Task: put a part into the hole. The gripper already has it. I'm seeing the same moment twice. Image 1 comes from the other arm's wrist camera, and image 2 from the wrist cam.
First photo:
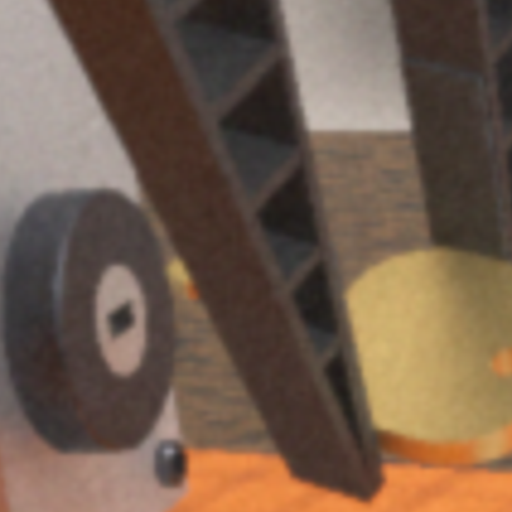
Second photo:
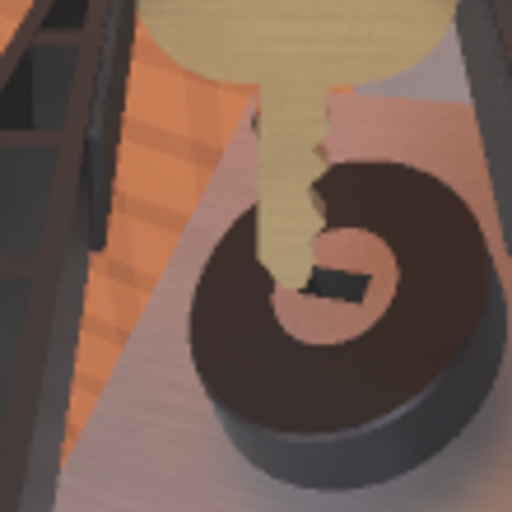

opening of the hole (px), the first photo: [121, 320]
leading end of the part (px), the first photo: [173, 272]
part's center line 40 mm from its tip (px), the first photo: [492, 367]
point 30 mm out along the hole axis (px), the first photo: [380, 306]
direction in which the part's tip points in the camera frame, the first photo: [-0.91, -0.27, 0.33]
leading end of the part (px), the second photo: [293, 278]
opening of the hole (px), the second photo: [334, 284]
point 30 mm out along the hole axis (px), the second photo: [229, 37]
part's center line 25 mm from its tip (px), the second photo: [295, 28]
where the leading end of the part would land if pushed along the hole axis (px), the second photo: [318, 334]
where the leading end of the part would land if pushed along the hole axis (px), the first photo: [111, 276]

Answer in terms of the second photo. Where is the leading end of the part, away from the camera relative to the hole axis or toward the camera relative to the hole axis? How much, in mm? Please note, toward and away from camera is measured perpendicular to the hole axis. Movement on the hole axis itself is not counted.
toward, 4.0 mm

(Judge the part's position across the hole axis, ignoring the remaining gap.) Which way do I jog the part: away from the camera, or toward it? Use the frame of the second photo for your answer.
away

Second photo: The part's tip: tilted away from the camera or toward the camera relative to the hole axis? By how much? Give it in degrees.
toward, 1 deg

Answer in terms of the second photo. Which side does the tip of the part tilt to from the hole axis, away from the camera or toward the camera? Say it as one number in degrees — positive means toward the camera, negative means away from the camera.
1

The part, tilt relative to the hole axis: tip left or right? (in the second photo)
left

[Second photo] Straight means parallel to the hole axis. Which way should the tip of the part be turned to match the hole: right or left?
Right

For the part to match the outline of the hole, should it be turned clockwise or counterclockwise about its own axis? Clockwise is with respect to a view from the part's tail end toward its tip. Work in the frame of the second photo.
clockwise

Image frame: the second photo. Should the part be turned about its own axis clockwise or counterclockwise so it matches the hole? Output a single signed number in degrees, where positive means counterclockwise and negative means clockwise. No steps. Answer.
-26
